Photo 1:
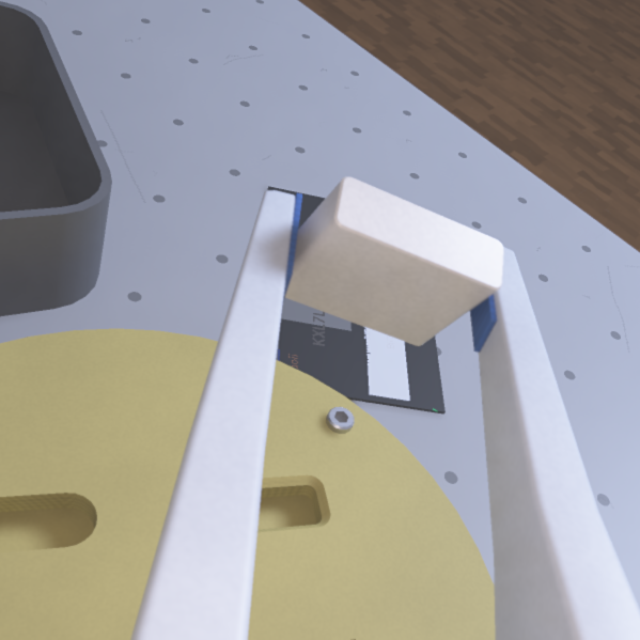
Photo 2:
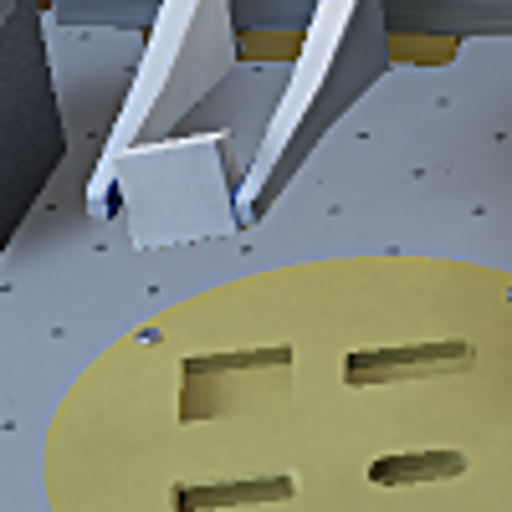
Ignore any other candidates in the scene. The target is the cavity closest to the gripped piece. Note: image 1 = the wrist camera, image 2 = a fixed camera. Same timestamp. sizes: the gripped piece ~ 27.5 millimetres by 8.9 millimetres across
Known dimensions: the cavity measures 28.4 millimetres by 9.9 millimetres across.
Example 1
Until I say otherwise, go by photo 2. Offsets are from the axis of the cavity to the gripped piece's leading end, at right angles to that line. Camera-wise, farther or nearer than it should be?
Farther
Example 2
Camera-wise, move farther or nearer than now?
Nearer
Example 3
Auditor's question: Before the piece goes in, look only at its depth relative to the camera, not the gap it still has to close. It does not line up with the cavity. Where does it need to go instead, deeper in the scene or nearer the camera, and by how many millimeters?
Nearer the camera, 5.9 mm
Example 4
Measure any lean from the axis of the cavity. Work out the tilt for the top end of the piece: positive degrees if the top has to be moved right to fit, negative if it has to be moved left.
+4°
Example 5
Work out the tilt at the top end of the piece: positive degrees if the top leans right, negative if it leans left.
-4°
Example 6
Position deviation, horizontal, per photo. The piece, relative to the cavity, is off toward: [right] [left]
Right
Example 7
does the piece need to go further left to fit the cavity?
yes
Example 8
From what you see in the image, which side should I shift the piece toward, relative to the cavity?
The left
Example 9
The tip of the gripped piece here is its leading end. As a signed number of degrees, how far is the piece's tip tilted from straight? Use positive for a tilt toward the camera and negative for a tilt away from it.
+21°
